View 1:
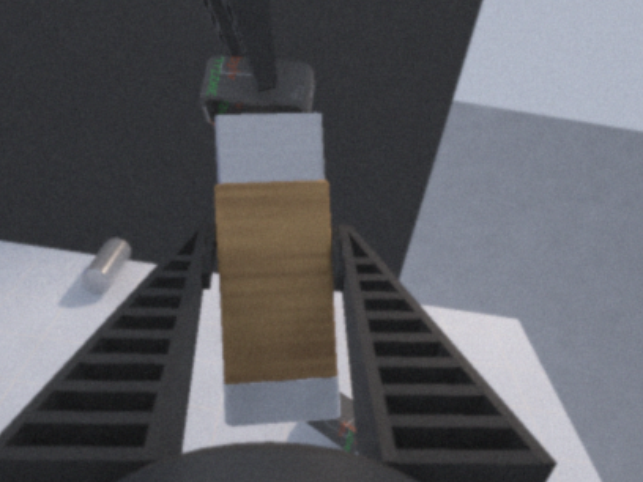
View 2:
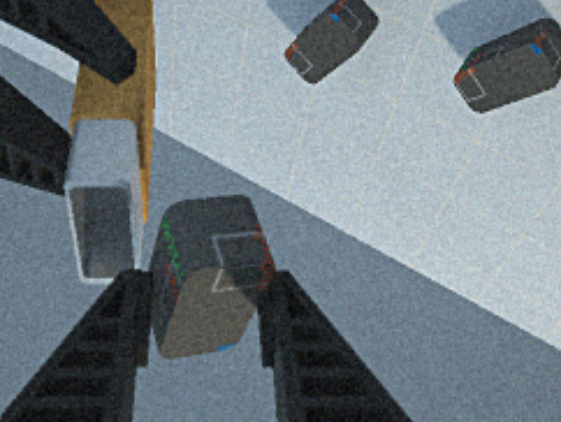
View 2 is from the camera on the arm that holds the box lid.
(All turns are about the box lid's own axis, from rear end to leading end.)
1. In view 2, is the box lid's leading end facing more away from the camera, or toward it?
Away
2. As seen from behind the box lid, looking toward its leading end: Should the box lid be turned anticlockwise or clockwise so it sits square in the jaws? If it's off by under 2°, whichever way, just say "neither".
Anticlockwise
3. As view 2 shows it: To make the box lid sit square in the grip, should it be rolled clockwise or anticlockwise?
Anticlockwise
